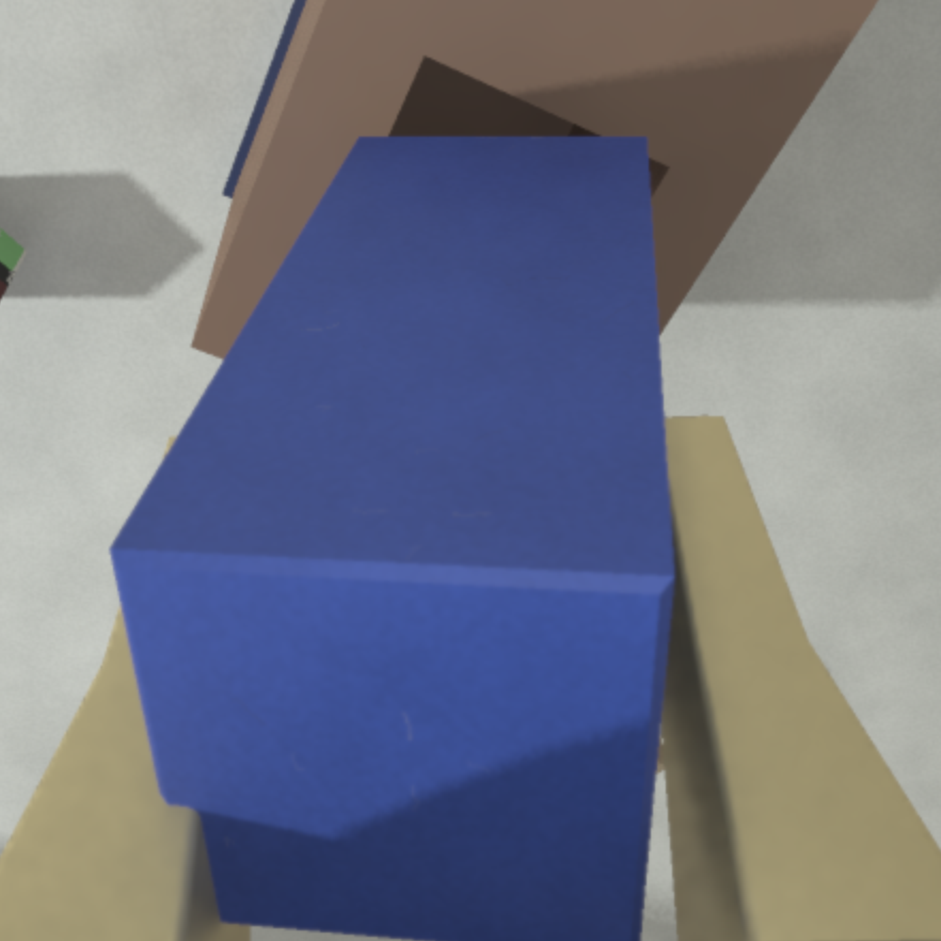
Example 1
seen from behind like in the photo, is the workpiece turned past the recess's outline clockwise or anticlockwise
anticlockwise
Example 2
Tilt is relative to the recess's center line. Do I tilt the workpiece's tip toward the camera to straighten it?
Yes.
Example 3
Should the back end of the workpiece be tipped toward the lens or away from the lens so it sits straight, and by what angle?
Away from the lens, 6°
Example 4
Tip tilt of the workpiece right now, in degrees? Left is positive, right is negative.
-7°
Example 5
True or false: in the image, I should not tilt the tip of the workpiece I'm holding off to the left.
False
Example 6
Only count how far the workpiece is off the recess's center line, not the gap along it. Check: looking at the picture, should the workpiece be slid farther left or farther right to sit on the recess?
Farther left
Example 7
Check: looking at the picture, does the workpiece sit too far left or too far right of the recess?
Too far right
